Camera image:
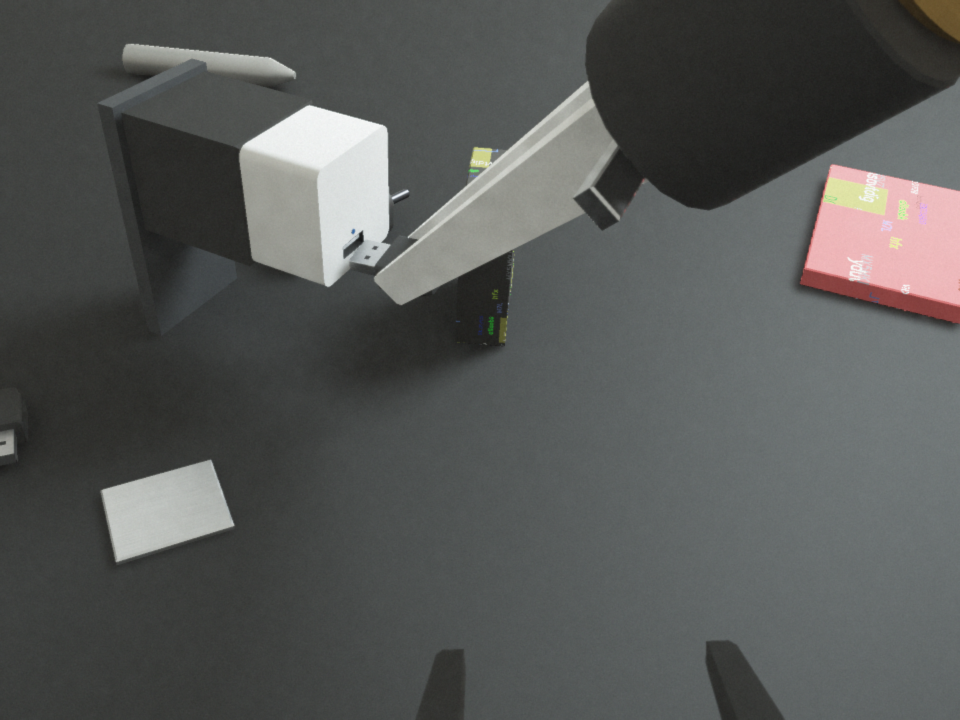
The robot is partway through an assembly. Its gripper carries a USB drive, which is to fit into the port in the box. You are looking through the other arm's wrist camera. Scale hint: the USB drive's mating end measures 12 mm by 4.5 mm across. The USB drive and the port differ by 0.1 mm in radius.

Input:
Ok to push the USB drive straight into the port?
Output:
No. Tilt the USB drive's back end 5° down in the image and 2° away from the camera, pivoting on its tip. Turn it 10° clockwise, as seen from its back end. Move the USB drive 2.8 mm up in the image and 2.1 mm toward the camera. Then slide it straight in.
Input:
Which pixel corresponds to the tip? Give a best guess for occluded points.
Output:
(358, 254)
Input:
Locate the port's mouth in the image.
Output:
(353, 244)
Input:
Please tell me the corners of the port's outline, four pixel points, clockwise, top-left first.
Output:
(343, 246), (362, 230), (363, 242), (343, 258)
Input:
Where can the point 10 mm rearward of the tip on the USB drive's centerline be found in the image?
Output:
(383, 260)
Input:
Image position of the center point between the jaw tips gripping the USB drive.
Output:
(402, 271)
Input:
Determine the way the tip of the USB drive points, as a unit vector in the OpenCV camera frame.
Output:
[-0.90, -0.24, 0.37]
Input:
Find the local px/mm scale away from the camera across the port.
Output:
1.4
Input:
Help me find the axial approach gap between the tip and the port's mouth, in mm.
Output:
1.8
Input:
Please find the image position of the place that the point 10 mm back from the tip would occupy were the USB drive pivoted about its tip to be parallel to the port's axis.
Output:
(383, 262)
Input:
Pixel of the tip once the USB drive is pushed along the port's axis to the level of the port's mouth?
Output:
(353, 253)
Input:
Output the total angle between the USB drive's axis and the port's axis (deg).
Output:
5
